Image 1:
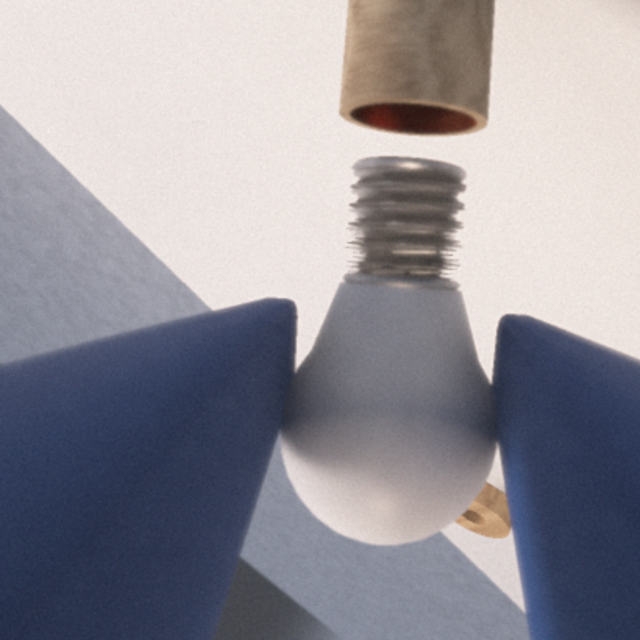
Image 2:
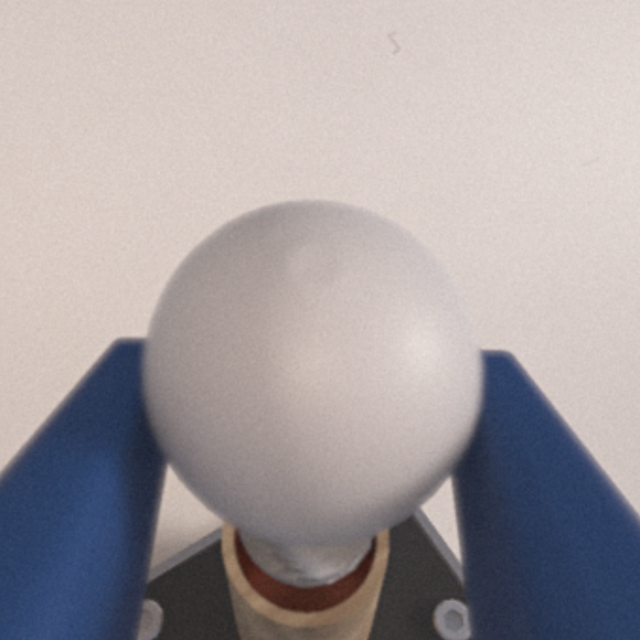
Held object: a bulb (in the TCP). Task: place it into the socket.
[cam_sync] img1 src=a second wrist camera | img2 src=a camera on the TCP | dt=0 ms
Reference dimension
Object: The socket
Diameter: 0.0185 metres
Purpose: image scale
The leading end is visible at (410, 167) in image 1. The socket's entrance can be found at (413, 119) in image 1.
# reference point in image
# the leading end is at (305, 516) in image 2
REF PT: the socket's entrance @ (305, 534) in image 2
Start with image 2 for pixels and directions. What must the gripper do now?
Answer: It's lined up and straight, so guide it straight in.
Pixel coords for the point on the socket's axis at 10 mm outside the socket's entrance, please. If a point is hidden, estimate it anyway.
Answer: (305, 504)
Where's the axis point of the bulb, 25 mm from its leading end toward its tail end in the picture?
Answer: (308, 420)
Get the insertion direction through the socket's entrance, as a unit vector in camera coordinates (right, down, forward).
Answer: [0.01, 0.68, 0.73]
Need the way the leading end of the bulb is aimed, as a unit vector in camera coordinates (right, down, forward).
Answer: [0.01, 0.68, 0.73]
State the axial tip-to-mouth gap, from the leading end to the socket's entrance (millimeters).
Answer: 7
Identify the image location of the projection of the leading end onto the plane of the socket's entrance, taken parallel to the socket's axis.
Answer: (304, 536)
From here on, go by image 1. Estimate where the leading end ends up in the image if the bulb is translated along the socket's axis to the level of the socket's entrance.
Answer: (413, 119)
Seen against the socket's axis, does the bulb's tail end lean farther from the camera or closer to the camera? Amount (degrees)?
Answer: 0 degrees
